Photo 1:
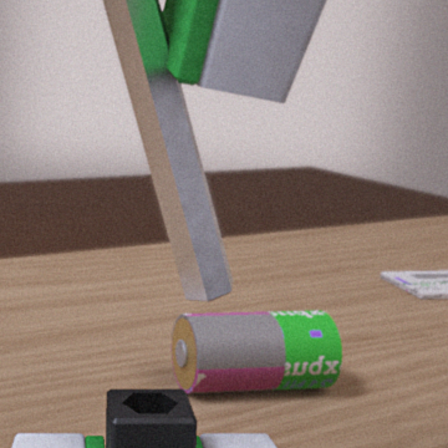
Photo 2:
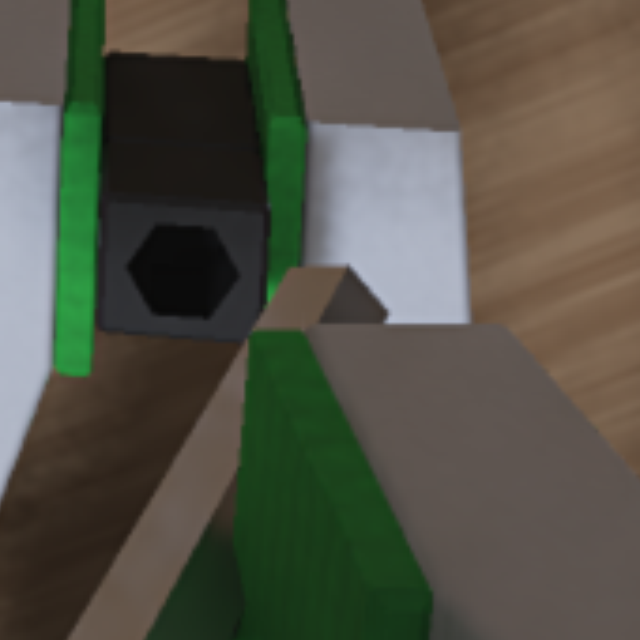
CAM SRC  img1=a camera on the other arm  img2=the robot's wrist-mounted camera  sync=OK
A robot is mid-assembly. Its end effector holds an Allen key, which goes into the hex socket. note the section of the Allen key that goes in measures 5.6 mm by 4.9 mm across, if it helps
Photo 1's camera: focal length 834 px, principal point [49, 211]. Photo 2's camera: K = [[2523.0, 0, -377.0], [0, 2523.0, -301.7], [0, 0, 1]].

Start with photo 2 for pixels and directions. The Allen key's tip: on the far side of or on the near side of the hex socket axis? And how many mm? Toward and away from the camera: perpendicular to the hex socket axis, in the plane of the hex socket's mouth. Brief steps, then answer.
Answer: Photo 2: tip at [331, 311], hex socket at [182, 271]
Photo 1: tip at [210, 292], hex socket at [150, 402]
Let g be the gap along the axis, d the offset away from photo 2's camera, and s the offset to the right in photo 2
s ≈ 7.0 mm
In photo 2 it looks 1.9 mm out along the axis: 0.4 g + 0.92 d - 0.06 s = 1.9
In photo 1 it looks 11.7 mm out along the axis: 0.91 g - 0.4 d + 0.12 s = 11.7
Solving: g = 10.9 mm, d = -2.2 mm
Answer: near side, 2.2 mm
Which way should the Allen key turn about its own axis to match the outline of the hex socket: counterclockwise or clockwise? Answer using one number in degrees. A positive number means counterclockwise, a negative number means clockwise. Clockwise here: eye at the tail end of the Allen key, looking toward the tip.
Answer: -15
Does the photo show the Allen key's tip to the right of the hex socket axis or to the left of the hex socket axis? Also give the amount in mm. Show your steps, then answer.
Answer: Tip at [331, 311], hex socket at [182, 271]
Gap along the axis ≈ 11.0 mm
Pushed straight in, it lands at [314, 221]
Its miss has a component of 137.0 px right
Scale that way ≈ 19.68 px/mm
Offset = 137.0 / 19.68 = 7.0 mm
Answer: right, 7.0 mm
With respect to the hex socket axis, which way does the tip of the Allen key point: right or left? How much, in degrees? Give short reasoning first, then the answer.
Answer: Tip at [331, 311]
20 mm back along its center line: [221, 515]
If it were straight, that would be at [372, 524]
The difference has a component of 149.2 px left
At about 25.5 px/mm, that's 149.2 / 25.5 = 5.9 mm
Its tail end leans asin(5.9 / 20) = 17° that way, so its tip points right
Answer: right, 17°
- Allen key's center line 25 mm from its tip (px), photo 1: [148, 64]
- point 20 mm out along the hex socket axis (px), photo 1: [155, 216]
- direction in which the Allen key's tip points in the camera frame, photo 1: [0.29, 0.93, 0.23]
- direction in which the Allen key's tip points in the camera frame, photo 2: [0.47, -0.21, 0.86]
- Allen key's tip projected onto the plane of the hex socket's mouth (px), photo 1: [206, 389]
